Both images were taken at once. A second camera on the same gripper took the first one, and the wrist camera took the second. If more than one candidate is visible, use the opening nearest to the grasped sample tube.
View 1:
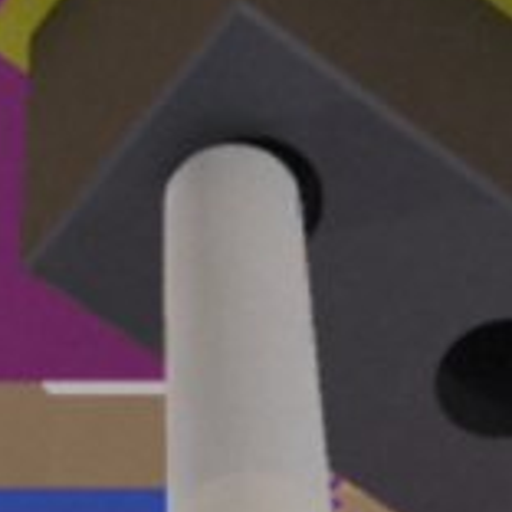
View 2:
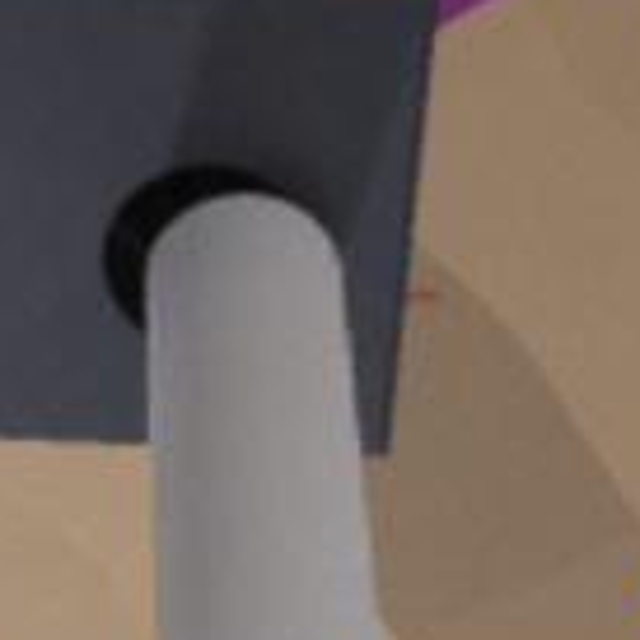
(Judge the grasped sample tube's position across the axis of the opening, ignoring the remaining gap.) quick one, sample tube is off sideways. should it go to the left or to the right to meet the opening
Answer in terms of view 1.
to the right
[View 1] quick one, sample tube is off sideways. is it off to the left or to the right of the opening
to the left
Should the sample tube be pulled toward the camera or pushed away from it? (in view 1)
pushed
